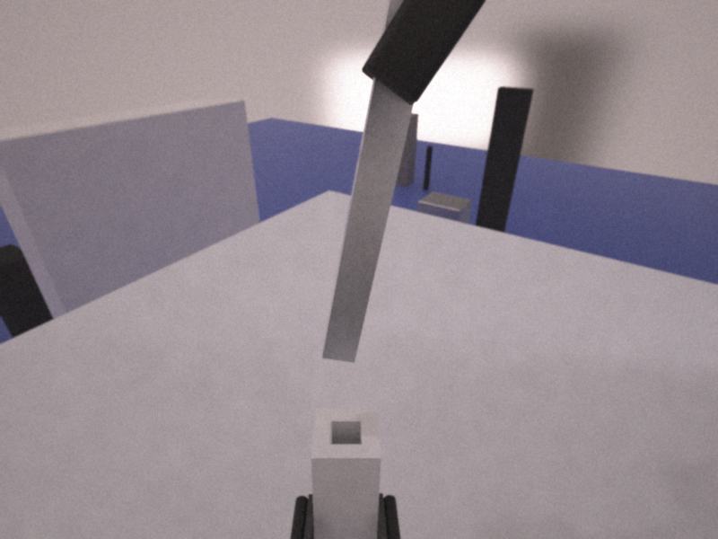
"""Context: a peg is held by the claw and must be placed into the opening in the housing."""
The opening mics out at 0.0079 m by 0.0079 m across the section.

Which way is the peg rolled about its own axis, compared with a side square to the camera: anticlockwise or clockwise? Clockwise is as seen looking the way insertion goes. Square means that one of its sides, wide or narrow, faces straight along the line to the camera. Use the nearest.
anticlockwise

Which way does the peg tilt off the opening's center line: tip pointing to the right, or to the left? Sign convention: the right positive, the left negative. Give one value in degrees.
-10

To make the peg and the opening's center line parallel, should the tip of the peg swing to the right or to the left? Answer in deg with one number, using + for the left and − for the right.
-10

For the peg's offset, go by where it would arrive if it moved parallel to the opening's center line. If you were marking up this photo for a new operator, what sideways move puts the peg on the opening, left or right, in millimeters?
Right, 1.9 mm

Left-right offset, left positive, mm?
1.9 mm
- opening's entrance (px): [346, 431]
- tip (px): [338, 350]
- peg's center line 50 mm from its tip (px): [383, 134]
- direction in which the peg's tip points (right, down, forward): [-0.19, 0.90, 0.39]
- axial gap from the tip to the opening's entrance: 25.6 mm
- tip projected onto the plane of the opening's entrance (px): [338, 431]
